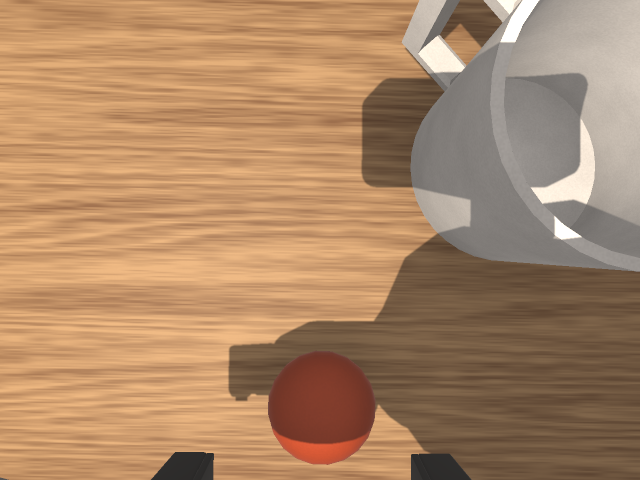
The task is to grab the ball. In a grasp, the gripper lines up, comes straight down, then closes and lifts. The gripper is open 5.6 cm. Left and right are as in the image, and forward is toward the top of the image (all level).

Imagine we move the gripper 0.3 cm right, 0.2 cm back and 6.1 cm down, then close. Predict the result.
It's held firmly, and lifts cleanly.

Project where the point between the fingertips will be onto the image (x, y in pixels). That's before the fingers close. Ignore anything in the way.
[320, 410]

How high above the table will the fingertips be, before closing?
2.5 cm

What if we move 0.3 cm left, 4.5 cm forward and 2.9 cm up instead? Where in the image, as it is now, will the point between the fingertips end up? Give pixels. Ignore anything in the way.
[296, 337]

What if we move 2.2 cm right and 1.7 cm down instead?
[380, 451]
